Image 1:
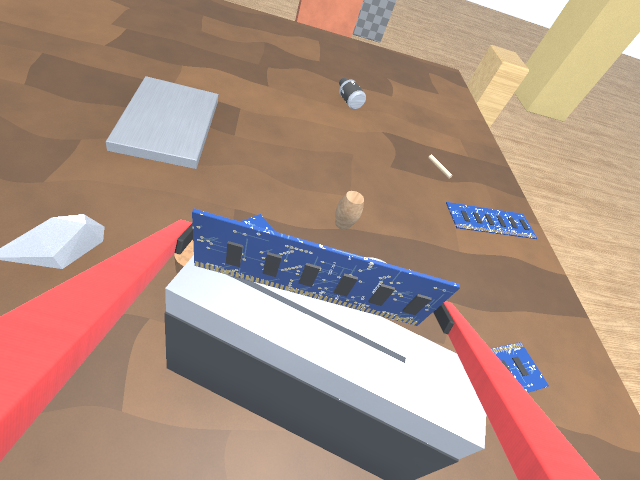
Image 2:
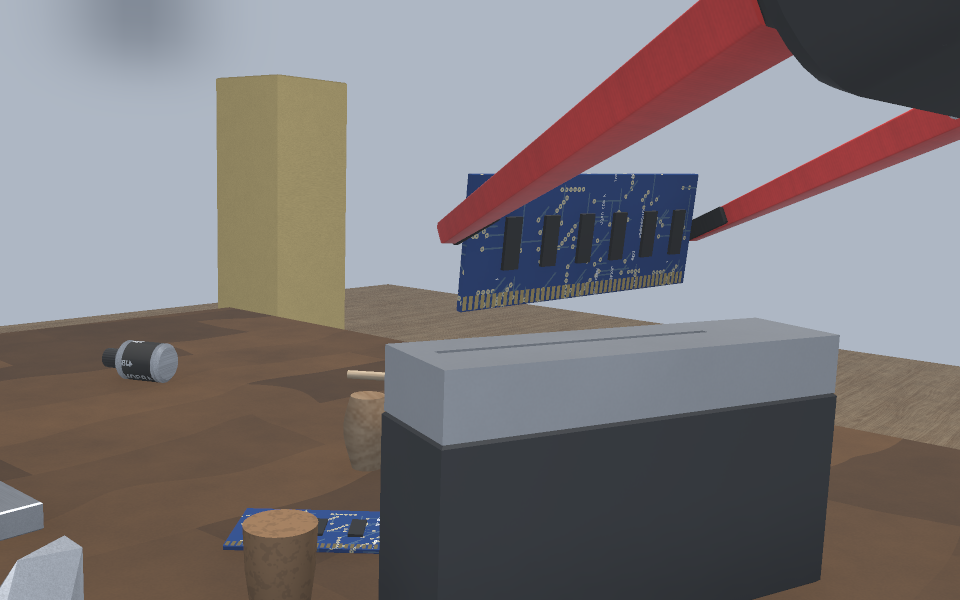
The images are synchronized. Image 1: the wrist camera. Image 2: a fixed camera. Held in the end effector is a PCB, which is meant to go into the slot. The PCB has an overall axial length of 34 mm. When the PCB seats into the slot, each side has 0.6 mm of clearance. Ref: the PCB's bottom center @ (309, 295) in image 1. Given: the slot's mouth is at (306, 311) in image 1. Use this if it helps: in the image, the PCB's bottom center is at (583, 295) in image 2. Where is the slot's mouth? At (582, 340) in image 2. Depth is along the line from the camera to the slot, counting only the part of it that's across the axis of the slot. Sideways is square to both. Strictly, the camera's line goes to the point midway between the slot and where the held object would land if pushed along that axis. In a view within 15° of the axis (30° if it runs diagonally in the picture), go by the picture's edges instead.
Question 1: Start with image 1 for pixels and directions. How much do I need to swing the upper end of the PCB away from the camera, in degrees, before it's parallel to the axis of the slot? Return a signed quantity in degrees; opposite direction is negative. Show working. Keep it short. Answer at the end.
If it were straight, the PCB would be seen about 36° from end-on
It's seen about 29° from end-on
Its upper end leans 36 - 29 = 7° nearer to the camera, so its bottom points further from the camera
Answer: 7
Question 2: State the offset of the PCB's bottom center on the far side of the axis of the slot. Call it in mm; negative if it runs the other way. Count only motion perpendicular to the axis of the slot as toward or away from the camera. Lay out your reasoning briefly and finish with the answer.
Image 1: bottom at (309, 295), slot at (306, 311)
Image 2: bottom at (583, 295), slot at (582, 340)
Let g be the gap along the axis, d the offset away from image 1's camera, and s the offset to the right in image 1
s ≈ -1.7 mm
In image 1 it looks 6.1 mm out along the axis: 0.55 g + 0.84 d + 0.01 s = 6.1
In image 2 it looks 12.8 mm out along the axis: 0.98 g + 0.14 d + 0.11 s = 12.8
Solving: g = 13.5 mm, d = -1.5 mm
Answer: -1.5
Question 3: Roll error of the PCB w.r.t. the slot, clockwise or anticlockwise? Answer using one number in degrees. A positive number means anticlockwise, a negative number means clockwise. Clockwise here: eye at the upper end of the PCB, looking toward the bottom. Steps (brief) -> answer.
Across its bottom, its midline runs from (201, 265) to (411, 323)
Matched to the slot, that would run from (211, 247) to (408, 344)
So it's rolled about 13° anticlockwise
Answer: 13
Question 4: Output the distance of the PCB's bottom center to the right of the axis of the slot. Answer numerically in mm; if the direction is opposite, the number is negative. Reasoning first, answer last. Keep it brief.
Bottom at (309, 295), slot at (306, 311)
Gap along the axis ≈ 13.4 mm
Pushed straight in, it lands at (301, 311)
Its miss has a component of 4.0 px to the left
Scale that way ≈ 2.33 px/mm
Offset = 4.0 / 2.33 = 1.7 mm
Answer: -1.7
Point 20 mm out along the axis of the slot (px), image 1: (318, 285)
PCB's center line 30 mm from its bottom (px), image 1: (327, 256)
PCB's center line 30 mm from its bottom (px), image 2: (595, 189)
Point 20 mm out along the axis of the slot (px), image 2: (586, 271)
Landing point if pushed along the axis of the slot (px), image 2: (580, 342)
